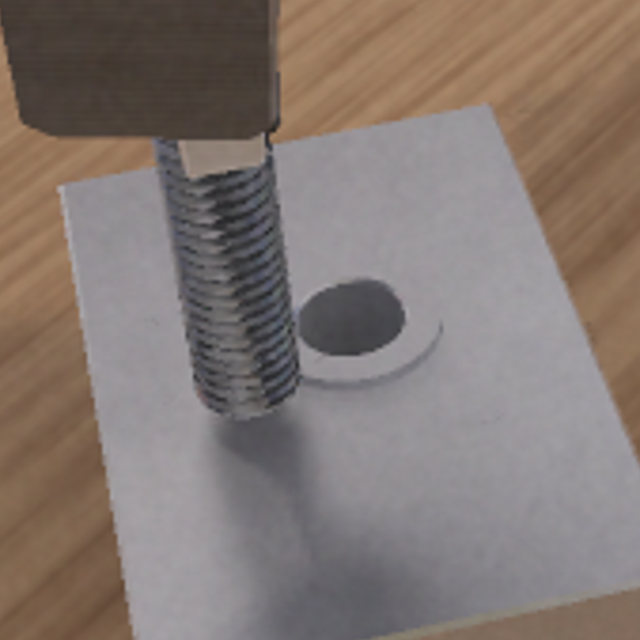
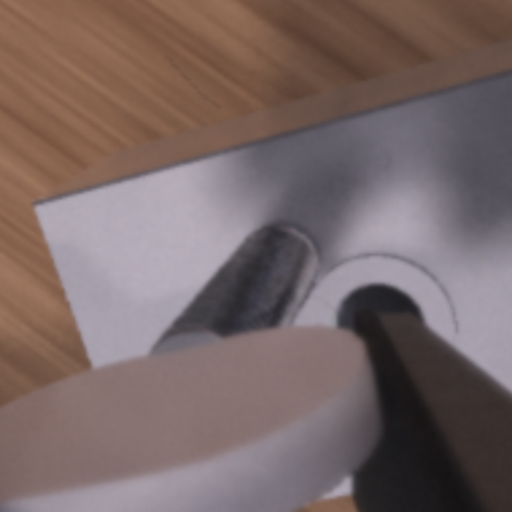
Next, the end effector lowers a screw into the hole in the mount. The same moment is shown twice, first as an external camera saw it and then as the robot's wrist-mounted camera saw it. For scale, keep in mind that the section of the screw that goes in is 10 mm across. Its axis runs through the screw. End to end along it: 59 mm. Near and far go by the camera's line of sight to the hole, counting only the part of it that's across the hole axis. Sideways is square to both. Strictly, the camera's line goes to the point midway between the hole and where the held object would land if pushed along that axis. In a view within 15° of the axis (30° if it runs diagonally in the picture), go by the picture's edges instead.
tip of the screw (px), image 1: x=248, y=382
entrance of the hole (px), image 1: x=350, y=316
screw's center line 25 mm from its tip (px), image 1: x=216, y=170
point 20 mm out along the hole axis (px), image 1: x=331, y=153
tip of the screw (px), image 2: x=279, y=263
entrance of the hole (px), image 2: x=379, y=327
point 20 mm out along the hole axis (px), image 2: x=350, y=397
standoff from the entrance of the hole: 2.3 mm
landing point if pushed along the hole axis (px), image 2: x=283, y=257
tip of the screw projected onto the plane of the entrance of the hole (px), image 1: x=251, y=400
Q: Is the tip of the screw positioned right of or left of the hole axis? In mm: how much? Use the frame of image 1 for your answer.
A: left, 10.2 mm
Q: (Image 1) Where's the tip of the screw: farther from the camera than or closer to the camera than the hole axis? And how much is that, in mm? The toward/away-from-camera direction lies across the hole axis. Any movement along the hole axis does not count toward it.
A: closer, 9.6 mm
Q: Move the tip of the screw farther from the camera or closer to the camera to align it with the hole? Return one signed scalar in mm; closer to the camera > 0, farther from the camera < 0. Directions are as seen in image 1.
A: -9.6
